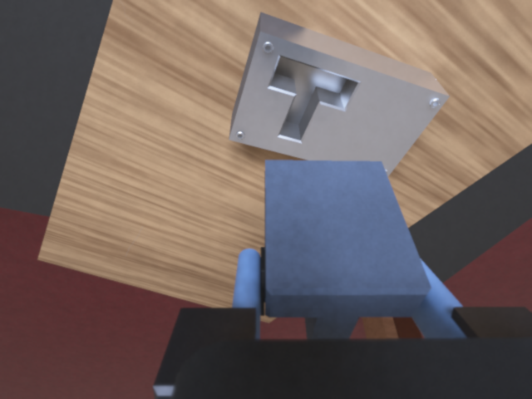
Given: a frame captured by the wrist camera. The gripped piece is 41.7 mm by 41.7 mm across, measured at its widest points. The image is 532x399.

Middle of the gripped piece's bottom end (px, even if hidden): [316, 199]
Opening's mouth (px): [304, 107]
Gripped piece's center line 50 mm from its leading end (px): [334, 318]
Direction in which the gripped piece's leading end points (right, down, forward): [-0.02, -0.71, 0.70]
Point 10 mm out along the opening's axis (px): [306, 117]
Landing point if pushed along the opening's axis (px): [302, 111]
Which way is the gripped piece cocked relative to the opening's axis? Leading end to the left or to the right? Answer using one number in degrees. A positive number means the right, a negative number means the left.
0
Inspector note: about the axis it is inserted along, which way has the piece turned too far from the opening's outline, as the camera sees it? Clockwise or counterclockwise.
counterclockwise
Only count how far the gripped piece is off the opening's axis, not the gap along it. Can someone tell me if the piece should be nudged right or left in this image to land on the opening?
It should be nudged right.
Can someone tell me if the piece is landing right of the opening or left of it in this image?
It's landing left of it.
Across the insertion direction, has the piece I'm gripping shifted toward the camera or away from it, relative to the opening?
It has shifted away from the camera.
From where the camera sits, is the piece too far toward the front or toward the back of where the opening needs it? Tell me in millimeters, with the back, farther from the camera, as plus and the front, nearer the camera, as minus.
+2.0 mm
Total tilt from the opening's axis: 0°
